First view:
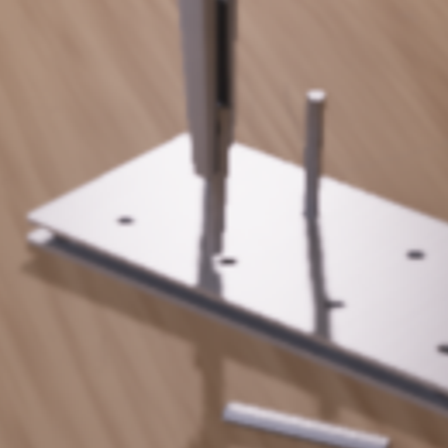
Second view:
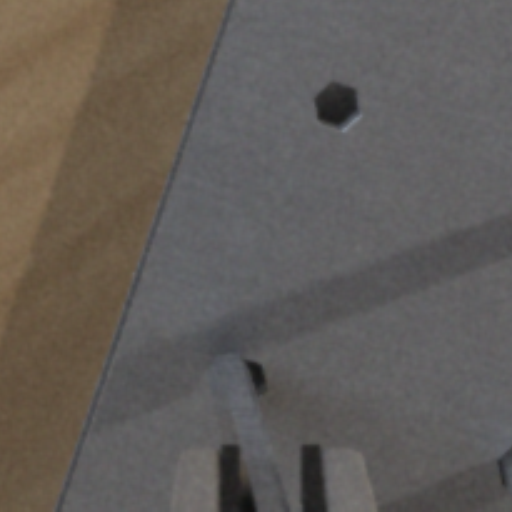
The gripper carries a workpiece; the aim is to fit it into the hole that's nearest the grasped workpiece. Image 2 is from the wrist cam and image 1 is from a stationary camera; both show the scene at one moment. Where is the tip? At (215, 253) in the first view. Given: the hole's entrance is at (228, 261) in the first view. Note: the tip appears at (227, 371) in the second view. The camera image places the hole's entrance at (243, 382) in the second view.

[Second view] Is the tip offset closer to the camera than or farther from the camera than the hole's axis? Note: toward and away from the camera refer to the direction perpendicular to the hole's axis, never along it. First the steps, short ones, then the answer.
The second view: tip at (227, 371), hole at (243, 382)
The first view: tip at (215, 253), hole at (228, 261)
Let g be the gap along the axis, d the offset away from the second view's camera, and s the offset to the right in the second view
s ≈ -1.2 mm
In the second view it looks -1.2 mm out along the axis: 0.46 g + 0.89 d + 0.01 s = -1.2
In the first view it looks 1.5 mm out along the axis: 0.88 g - 0.09 d + 0.47 s = 1.5
Solving: g = 2.1 mm, d = -2.4 mm
Answer: Closer

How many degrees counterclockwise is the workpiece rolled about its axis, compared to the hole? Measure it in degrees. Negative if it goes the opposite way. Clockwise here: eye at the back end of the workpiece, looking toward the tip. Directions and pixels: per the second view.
19

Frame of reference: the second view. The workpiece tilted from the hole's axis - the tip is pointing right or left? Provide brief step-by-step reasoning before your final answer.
Tip at (227, 371)
10 mm back along its center line: (244, 431)
If it were straight, that would be at (236, 430)
The difference has a component of 7.6 px right
At about 11.98 px/mm, that's 7.6 / 11.98 = 0.6 mm
Its back end leans asin(0.6 / 10) = 3° that way, so its tip points left
Answer: Left
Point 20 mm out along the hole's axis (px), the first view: (230, 171)
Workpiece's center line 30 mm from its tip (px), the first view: (224, 113)
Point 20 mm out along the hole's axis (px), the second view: (263, 510)
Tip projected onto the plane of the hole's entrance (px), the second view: (226, 359)
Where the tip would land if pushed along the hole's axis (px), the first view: (215, 263)
